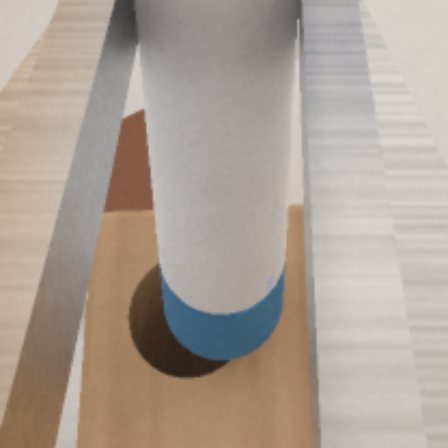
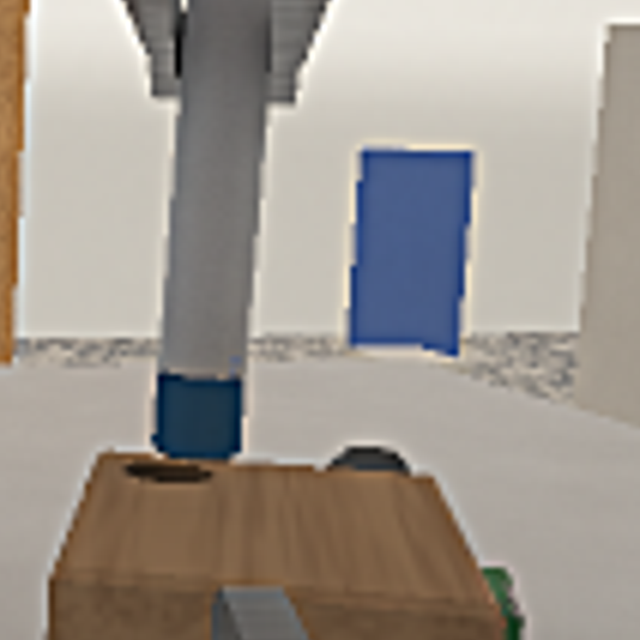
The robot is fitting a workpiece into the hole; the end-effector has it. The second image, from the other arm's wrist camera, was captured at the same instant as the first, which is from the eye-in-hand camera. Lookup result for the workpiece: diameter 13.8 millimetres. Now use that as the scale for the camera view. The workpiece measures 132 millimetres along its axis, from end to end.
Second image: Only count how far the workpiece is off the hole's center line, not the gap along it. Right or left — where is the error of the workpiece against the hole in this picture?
Right
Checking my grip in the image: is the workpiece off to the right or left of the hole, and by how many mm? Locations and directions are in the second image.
Right, 4.0 mm
